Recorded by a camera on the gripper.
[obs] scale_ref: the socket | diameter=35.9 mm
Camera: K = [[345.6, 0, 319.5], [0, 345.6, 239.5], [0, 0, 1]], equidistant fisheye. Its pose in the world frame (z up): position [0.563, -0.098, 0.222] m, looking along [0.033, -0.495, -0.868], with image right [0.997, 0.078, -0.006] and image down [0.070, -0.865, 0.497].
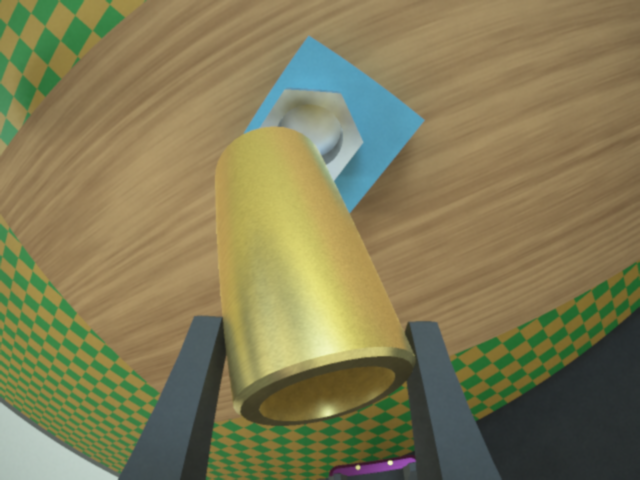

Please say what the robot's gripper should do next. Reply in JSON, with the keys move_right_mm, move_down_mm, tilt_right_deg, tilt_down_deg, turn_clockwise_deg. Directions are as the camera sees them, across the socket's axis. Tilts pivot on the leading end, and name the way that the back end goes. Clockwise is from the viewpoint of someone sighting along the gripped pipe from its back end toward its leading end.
{"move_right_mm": 10.1, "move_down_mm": 4.5, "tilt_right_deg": -15, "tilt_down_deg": -15, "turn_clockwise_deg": 0}
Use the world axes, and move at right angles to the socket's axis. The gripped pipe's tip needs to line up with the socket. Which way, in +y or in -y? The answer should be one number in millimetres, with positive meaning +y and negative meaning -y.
-4
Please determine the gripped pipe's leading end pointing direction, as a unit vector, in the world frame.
[-0.27, 0.24, -0.93]
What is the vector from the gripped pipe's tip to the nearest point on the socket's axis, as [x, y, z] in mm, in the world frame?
[10.4, -3.7, 0.0]
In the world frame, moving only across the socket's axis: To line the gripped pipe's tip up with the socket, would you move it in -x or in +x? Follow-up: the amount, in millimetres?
+x, 10 mm
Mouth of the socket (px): (309, 137)
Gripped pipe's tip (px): (269, 175)
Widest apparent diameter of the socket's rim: 67 px
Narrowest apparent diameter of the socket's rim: 64 px
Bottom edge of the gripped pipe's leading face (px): (271, 217)
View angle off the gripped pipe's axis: 35°
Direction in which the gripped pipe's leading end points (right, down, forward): [-0.25, -0.69, 0.68]
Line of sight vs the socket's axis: 13°
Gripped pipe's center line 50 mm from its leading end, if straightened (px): (235, 260)
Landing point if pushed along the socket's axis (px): (290, 129)
